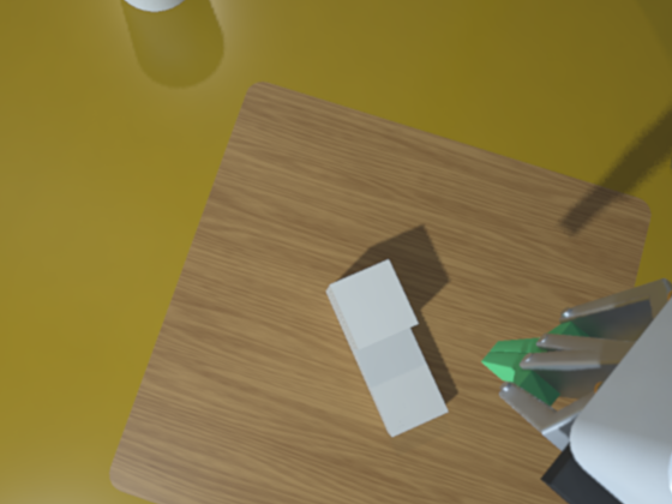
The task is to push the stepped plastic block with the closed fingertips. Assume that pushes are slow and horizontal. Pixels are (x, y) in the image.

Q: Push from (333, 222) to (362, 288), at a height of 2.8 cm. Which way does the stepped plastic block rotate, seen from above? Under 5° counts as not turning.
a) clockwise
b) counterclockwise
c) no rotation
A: c
